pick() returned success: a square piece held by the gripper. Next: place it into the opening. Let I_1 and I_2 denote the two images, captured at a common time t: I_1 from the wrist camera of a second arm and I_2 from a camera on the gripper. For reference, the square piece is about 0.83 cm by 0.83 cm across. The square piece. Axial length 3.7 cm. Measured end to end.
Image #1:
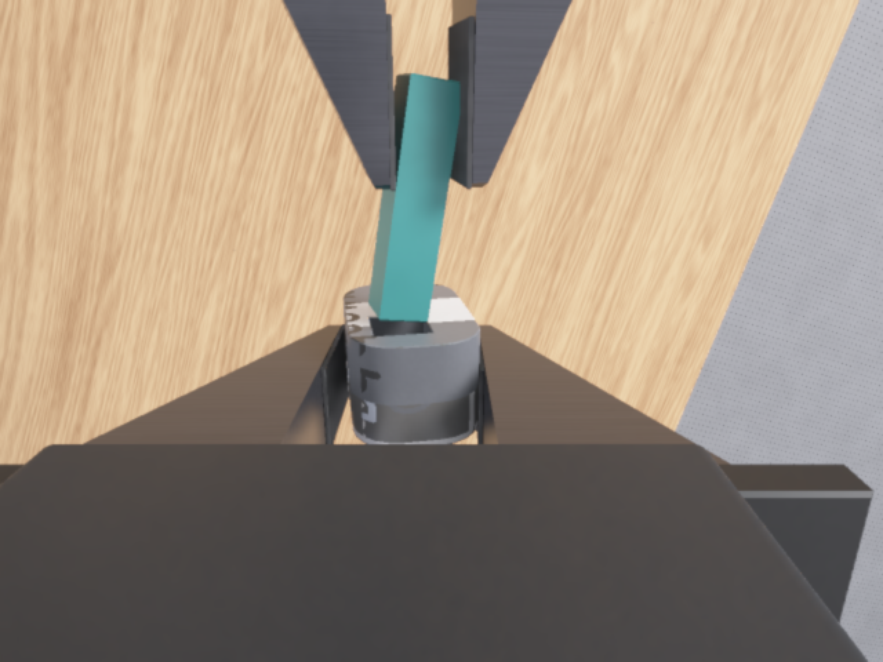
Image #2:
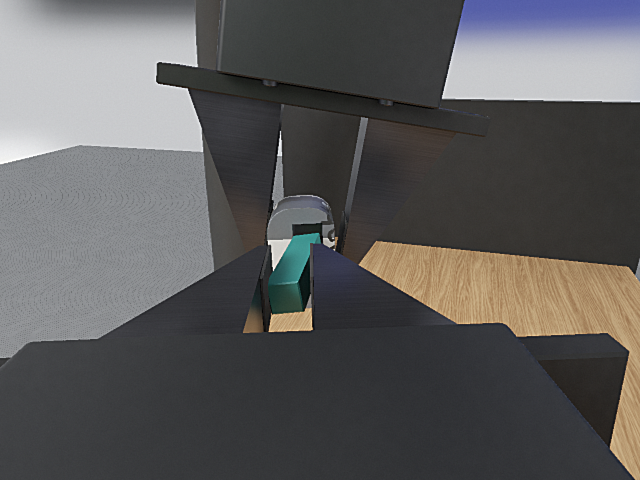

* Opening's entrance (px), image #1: (399, 324)
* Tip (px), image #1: (397, 314)
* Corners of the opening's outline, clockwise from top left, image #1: (368, 317), (423, 313), (432, 332), (373, 336)
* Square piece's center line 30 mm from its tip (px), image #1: (422, 128)
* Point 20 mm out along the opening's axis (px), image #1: (397, 202)
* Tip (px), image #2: (308, 246)
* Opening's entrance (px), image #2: (308, 238)
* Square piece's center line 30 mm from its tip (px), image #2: (290, 286)
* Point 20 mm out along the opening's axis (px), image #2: (307, 260)
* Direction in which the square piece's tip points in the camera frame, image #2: [0.13, -0.33, 0.94]
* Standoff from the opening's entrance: 1.0 mm
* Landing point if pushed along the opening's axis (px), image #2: (308, 245)
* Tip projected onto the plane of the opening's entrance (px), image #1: (397, 320)
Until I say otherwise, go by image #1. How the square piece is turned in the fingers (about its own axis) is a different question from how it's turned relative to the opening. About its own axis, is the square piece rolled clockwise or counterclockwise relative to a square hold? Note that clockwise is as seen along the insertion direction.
Counterclockwise
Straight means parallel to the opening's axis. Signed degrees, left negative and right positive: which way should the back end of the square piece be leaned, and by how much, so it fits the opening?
-9°
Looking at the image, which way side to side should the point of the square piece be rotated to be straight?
Right
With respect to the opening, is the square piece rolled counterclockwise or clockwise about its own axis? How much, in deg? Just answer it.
Counterclockwise, 8 degrees
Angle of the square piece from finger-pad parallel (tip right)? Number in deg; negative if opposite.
-9
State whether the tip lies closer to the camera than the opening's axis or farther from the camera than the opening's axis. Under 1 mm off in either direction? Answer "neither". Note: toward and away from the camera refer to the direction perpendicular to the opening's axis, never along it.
Farther
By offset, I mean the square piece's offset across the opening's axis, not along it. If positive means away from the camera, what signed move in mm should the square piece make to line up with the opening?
-2.3 mm
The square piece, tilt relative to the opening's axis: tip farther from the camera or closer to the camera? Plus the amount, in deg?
Closer, 2 degrees
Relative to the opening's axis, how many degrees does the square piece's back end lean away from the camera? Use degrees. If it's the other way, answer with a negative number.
2
